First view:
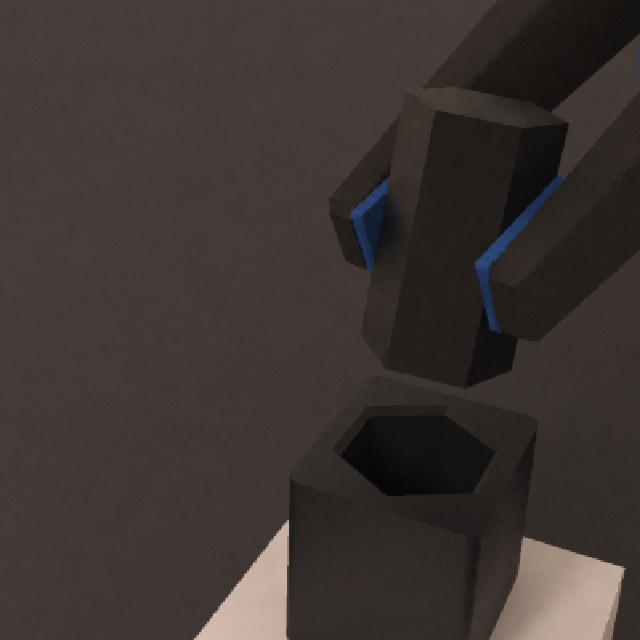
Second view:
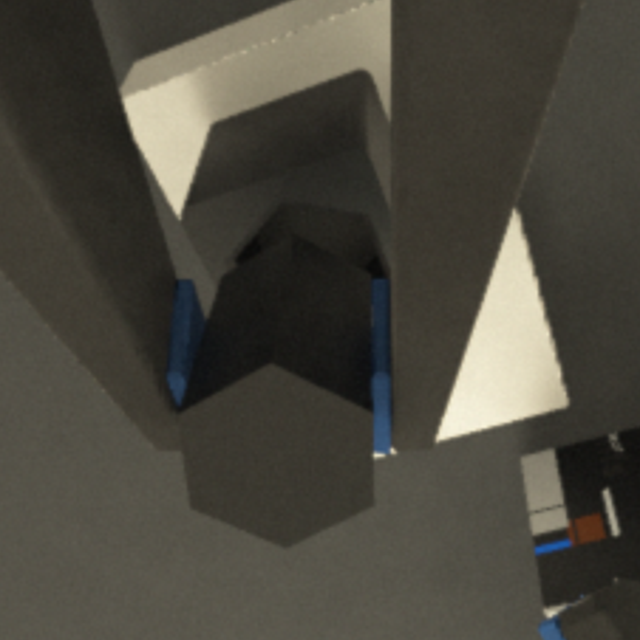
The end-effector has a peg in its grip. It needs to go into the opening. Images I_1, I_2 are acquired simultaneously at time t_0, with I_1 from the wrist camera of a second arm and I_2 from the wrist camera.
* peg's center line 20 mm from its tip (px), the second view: (286, 402)
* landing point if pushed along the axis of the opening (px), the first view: (427, 437)
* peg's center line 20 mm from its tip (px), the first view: (467, 194)
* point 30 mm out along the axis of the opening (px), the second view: (295, 434)
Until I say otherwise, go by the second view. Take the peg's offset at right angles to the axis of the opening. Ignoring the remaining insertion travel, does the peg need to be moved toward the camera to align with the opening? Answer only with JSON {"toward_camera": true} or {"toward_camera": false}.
{"toward_camera": false}
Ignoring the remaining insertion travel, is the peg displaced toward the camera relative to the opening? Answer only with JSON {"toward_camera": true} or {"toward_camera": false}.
{"toward_camera": true}
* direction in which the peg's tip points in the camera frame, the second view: [-0.02, -0.58, 0.81]
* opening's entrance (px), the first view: (419, 447)
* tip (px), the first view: (434, 352)
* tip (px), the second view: (298, 315)
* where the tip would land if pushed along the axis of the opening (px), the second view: (305, 259)
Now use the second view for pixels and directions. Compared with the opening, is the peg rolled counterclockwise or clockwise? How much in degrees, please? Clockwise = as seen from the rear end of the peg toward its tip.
19.4° clockwise
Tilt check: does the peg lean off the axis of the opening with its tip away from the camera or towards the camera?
away
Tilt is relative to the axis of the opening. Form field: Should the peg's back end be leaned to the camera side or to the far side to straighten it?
The back end should be leaned 9.0° to the far side.
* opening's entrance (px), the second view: (312, 277)
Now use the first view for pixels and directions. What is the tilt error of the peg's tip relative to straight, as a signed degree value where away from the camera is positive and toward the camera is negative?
-6.3°
